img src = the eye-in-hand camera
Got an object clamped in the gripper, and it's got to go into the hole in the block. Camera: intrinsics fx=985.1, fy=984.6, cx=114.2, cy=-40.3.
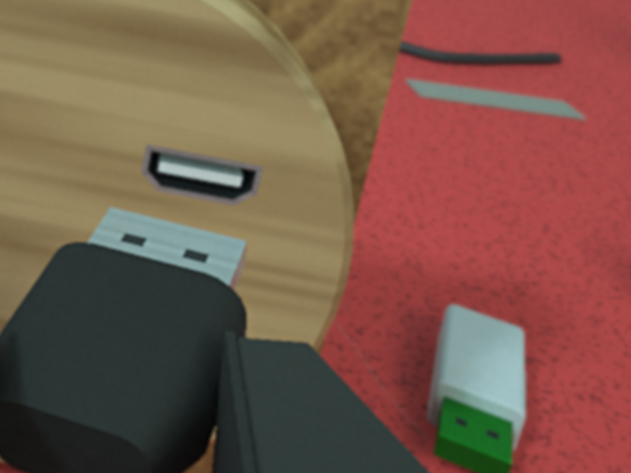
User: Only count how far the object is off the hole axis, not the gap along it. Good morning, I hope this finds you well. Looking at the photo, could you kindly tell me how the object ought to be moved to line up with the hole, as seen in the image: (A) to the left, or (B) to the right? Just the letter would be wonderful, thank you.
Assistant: B
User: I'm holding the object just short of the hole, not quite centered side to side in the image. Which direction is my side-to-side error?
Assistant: Leftward.
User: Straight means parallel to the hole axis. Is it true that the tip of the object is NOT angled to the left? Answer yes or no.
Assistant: yes
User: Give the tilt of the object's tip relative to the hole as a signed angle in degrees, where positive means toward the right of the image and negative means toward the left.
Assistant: +17°
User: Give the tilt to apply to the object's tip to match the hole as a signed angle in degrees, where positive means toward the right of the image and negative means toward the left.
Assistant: -17°
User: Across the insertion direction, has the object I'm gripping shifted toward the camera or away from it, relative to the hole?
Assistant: It has shifted toward the camera.
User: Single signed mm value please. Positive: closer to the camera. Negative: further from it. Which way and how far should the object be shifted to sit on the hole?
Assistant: -9
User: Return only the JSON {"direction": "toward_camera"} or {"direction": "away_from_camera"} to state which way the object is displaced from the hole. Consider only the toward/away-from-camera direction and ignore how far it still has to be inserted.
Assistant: {"direction": "toward_camera"}
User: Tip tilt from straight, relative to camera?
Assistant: 7° toward the camera.
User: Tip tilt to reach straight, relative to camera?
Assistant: 7° away from the camera.
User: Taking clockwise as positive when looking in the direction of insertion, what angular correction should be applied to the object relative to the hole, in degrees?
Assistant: 7°
